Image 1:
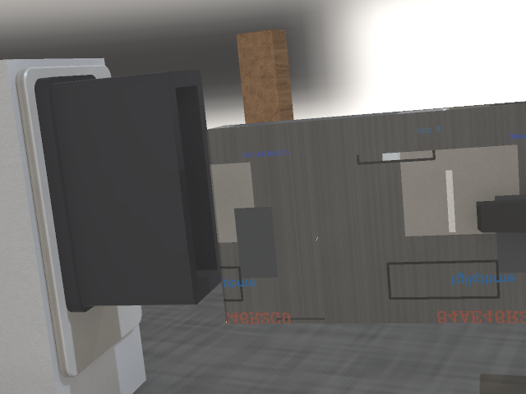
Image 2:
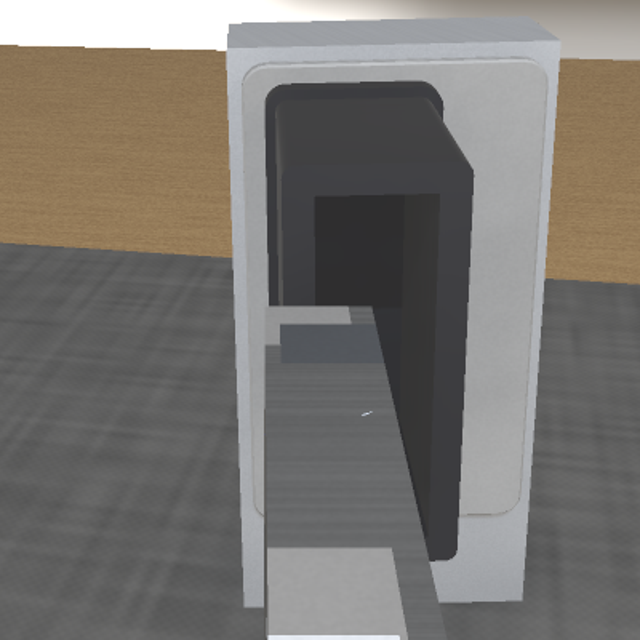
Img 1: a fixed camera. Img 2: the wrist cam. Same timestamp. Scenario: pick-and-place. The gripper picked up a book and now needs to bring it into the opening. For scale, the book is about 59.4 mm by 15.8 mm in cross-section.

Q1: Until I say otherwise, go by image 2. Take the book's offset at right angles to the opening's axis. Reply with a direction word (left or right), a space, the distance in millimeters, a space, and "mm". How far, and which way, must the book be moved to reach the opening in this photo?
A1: right 12.0 mm

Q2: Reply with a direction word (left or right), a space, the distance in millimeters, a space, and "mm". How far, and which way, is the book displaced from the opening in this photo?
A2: left 12.0 mm

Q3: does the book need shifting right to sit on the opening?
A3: yes

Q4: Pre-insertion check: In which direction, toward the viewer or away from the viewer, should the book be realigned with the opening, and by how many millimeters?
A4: Toward the viewer, 9.6 mm

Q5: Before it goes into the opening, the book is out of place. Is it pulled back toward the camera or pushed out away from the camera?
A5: Pushed out

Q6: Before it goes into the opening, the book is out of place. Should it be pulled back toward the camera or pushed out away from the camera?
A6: Pulled back
